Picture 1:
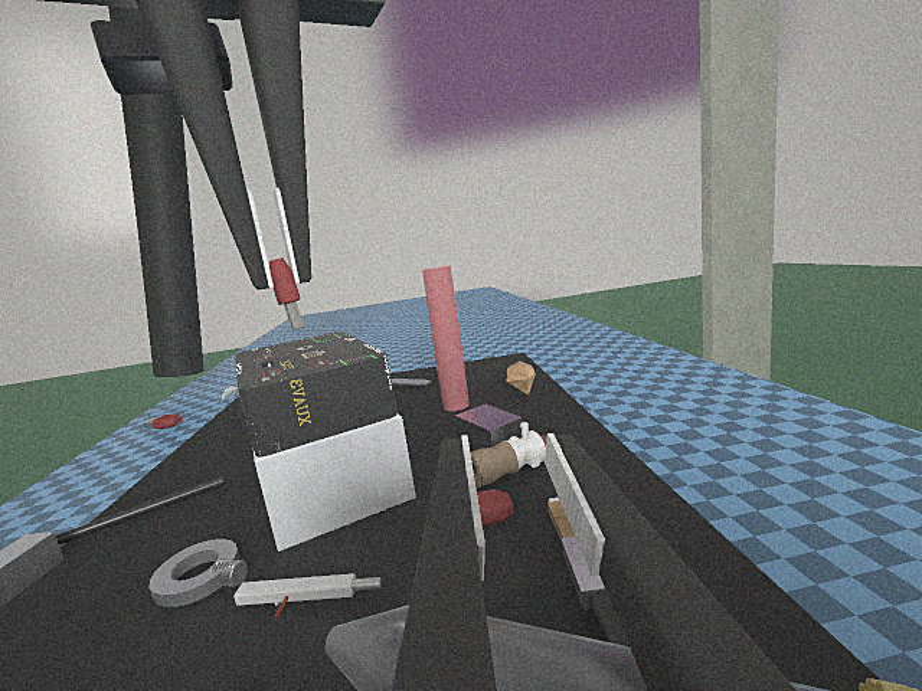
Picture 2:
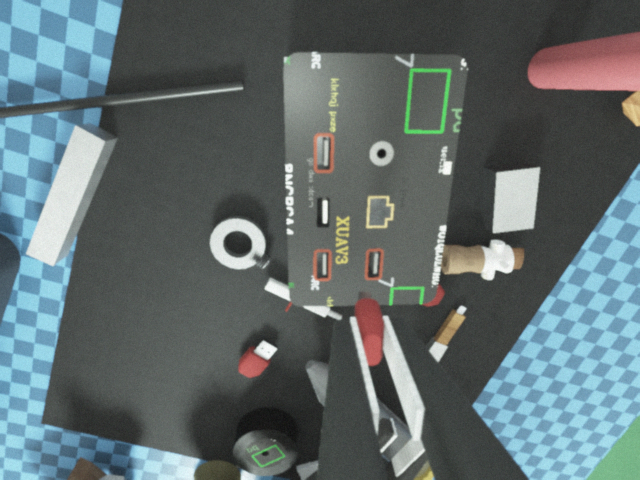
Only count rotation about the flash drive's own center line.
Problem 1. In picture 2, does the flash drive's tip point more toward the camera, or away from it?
away
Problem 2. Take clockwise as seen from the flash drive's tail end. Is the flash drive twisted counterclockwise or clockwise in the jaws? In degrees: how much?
0 degrees
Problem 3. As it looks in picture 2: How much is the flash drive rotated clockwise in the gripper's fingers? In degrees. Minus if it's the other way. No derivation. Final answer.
0
